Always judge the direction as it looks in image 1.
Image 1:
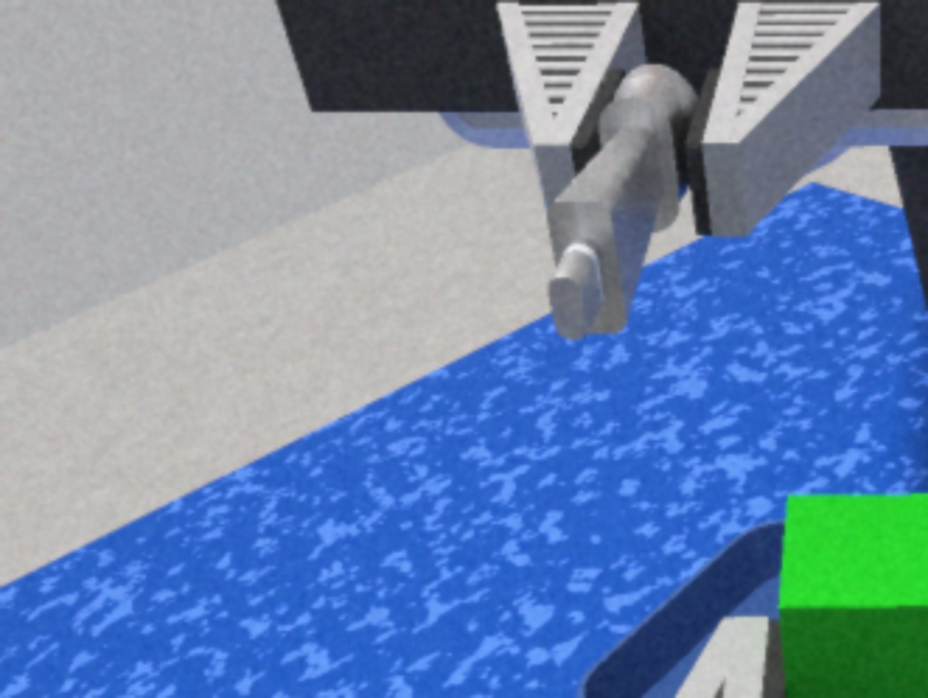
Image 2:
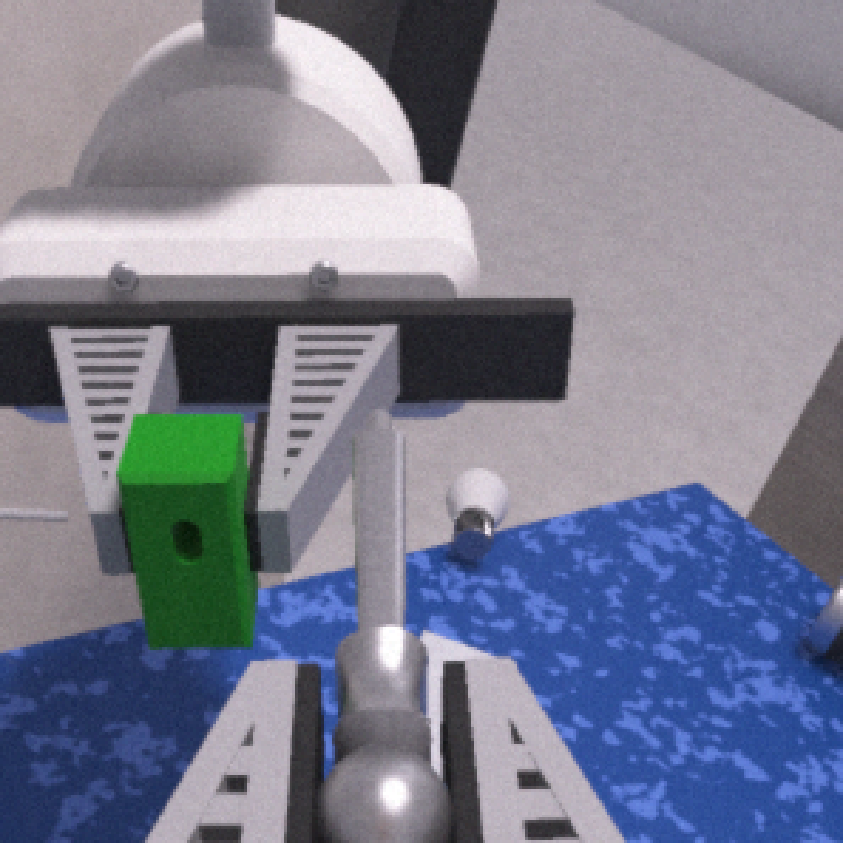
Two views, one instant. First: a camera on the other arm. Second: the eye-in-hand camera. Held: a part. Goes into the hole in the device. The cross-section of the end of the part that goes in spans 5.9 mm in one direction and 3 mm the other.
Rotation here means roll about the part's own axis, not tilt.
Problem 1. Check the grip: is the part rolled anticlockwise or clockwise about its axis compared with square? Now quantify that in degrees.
0 deg
